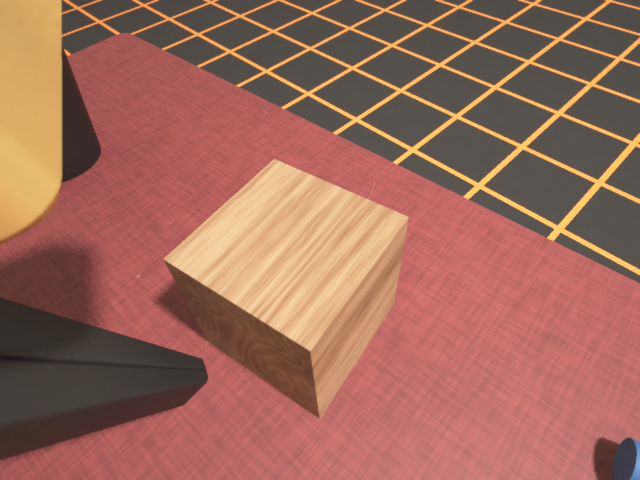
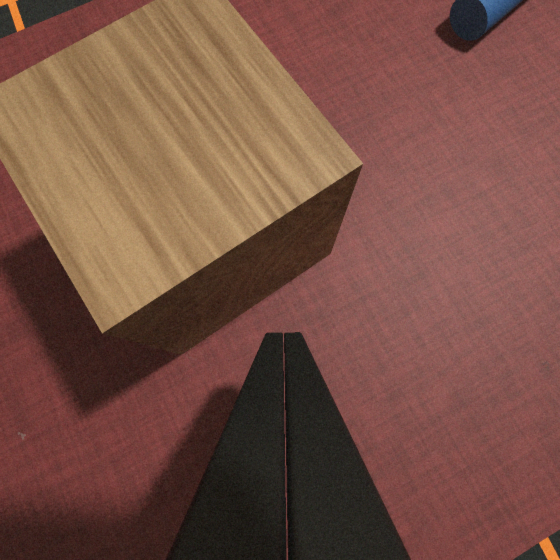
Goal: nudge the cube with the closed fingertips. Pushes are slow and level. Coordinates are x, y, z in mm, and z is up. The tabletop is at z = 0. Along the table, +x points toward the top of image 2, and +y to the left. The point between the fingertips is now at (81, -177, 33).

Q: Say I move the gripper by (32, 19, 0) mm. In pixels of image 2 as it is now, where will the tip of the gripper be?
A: (211, 228)

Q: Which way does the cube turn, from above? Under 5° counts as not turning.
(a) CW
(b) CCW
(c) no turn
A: c

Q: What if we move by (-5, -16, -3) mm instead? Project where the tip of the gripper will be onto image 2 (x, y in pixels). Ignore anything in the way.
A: (347, 374)

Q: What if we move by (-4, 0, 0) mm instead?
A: (283, 369)

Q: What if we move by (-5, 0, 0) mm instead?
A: (283, 372)

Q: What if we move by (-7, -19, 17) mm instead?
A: (382, 384)
